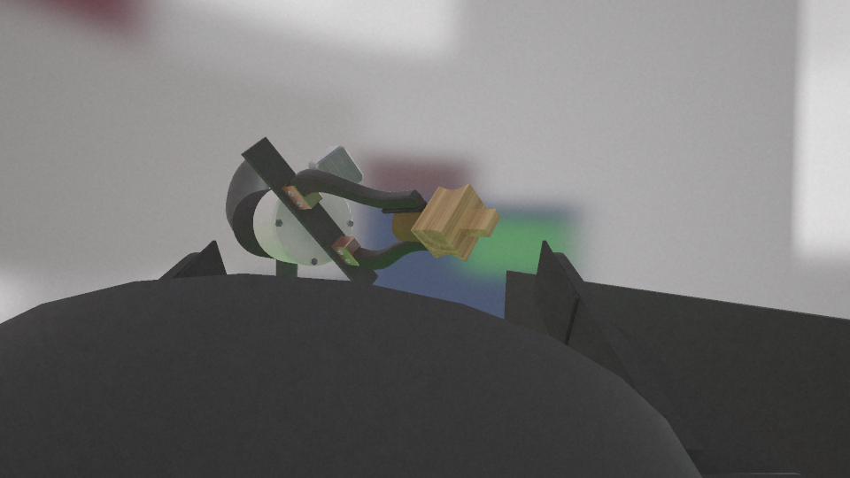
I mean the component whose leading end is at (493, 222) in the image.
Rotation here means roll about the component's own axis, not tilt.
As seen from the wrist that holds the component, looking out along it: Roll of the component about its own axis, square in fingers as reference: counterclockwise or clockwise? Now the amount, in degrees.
8 deg clockwise

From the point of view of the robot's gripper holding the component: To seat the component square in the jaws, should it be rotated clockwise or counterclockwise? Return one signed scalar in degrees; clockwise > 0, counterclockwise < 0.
-8

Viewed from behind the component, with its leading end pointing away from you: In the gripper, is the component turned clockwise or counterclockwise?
Clockwise

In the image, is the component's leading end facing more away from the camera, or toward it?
Toward

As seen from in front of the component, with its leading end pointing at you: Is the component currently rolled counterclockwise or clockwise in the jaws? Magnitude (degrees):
8 deg counterclockwise
